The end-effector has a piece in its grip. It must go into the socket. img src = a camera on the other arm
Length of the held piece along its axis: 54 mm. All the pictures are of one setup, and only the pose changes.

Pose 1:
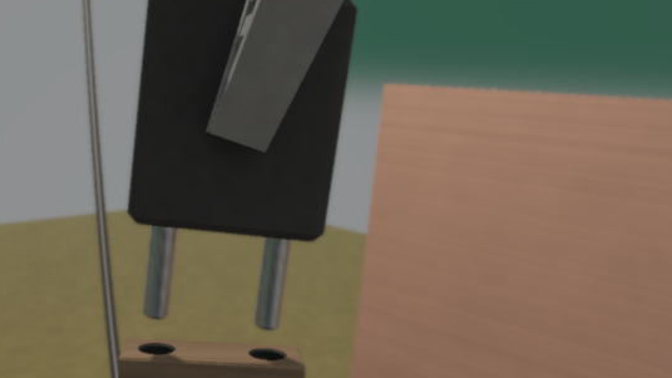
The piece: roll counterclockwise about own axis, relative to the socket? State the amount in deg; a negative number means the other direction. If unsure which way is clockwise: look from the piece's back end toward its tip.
5

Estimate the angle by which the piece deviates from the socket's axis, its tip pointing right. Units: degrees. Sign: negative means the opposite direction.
-4

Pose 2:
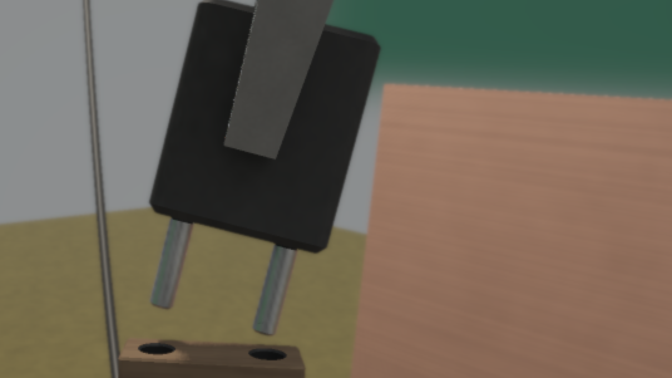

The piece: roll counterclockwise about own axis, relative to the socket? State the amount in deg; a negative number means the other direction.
0

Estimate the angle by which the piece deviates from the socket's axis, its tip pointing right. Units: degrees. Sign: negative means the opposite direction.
-12
